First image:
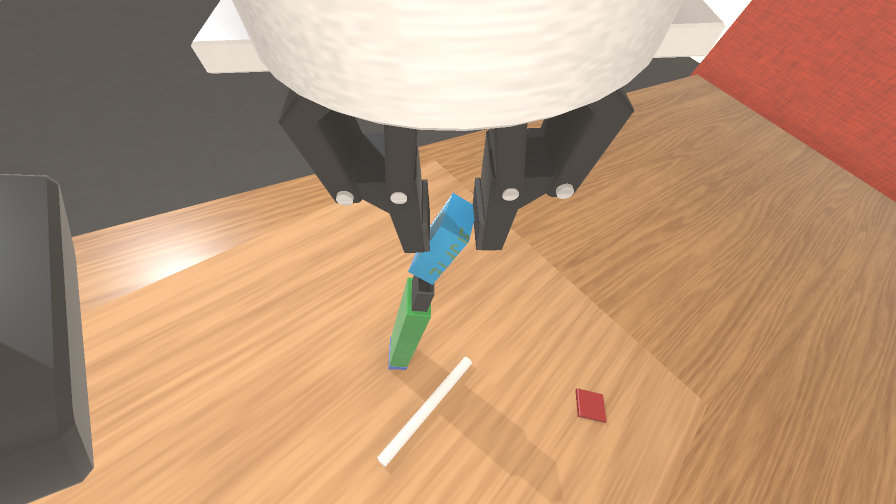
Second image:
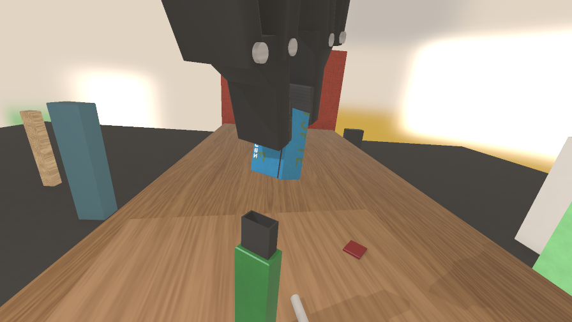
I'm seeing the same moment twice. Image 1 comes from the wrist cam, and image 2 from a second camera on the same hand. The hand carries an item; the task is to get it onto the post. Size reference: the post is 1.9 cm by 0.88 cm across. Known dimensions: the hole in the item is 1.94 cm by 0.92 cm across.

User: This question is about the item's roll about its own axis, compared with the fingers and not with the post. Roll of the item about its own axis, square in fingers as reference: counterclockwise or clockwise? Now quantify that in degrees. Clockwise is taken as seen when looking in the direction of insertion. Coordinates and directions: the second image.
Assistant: 16° clockwise

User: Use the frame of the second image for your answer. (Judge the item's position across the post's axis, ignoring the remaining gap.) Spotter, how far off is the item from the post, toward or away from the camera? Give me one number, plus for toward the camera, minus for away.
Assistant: +10.7 mm

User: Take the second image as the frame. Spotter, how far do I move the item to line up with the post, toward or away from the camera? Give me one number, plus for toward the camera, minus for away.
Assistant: -10.7 mm

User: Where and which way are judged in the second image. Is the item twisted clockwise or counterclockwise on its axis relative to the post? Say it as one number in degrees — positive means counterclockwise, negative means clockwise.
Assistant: -18

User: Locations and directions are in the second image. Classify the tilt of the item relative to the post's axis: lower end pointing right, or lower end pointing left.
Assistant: left

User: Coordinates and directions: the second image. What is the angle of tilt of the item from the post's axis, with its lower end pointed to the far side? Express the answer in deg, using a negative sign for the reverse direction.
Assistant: -14

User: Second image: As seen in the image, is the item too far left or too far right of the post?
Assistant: Too far right

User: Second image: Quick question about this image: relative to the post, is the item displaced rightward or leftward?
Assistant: It's displaced rightward.
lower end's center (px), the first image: (426, 260)
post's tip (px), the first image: (425, 277)
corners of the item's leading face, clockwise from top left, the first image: (421, 238), (443, 250), (432, 285), (407, 272)
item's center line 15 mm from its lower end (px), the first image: (442, 239)
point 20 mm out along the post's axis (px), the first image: (433, 256)
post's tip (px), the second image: (260, 219)
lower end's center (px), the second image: (274, 174)
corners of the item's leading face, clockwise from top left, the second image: (250, 170), (268, 170), (299, 179), (281, 179)
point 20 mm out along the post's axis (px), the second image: (261, 186)
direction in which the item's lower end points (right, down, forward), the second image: [-0.14, 0.99, 0.09]
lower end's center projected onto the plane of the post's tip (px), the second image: (270, 231)
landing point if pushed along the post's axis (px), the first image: (414, 295)
